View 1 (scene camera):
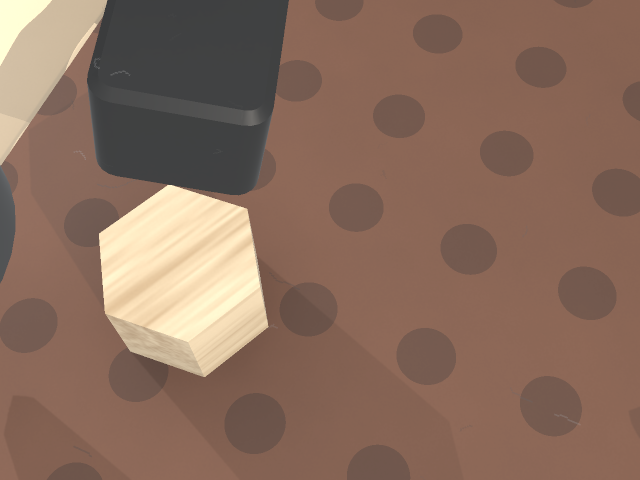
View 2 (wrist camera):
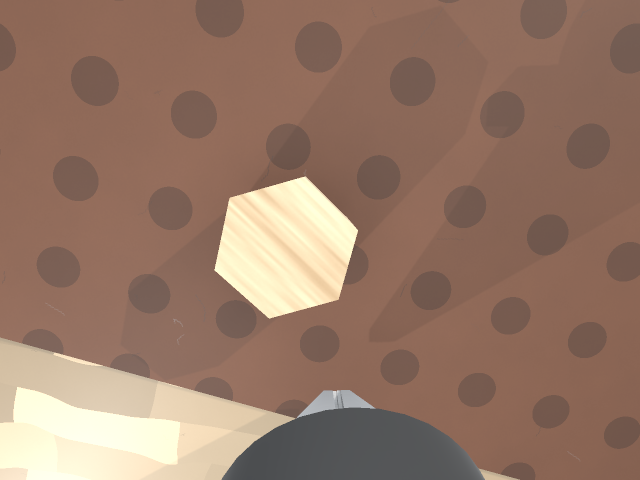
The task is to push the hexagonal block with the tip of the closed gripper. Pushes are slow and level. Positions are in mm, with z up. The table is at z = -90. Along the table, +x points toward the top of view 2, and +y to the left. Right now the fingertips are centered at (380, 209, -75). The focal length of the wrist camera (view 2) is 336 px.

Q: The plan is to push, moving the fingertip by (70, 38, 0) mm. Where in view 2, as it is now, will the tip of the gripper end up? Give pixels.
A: (250, 251)

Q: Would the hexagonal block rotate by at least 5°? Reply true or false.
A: true
